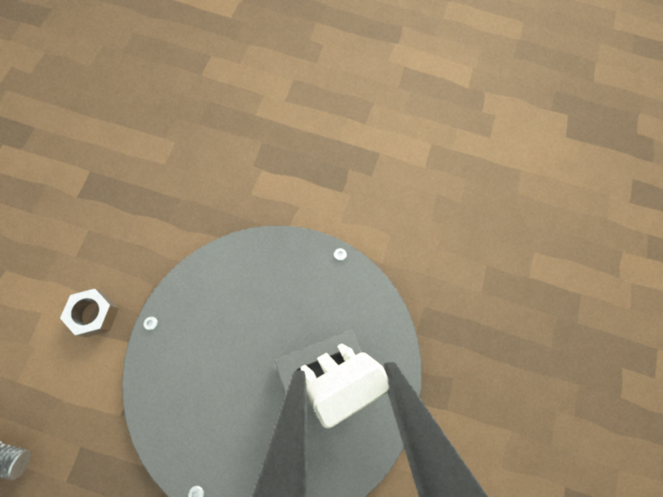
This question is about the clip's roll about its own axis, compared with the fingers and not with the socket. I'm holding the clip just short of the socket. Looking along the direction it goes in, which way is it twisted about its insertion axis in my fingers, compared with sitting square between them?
Counterclockwise
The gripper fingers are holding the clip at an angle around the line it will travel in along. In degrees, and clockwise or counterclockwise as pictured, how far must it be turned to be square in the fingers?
22 degrees, clockwise
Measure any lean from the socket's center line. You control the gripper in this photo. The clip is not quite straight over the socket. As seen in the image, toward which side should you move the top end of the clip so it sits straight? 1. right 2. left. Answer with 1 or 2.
2
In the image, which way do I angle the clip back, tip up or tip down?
Tip down
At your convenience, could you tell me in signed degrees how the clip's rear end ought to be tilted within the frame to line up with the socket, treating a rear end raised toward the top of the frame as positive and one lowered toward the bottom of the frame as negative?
+18°
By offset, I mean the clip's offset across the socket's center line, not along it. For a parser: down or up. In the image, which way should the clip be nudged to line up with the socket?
down
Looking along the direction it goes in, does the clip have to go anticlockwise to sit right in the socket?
No
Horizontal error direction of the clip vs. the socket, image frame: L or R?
R
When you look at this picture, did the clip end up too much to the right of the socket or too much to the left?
right
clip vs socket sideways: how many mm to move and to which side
0.8 mm, left
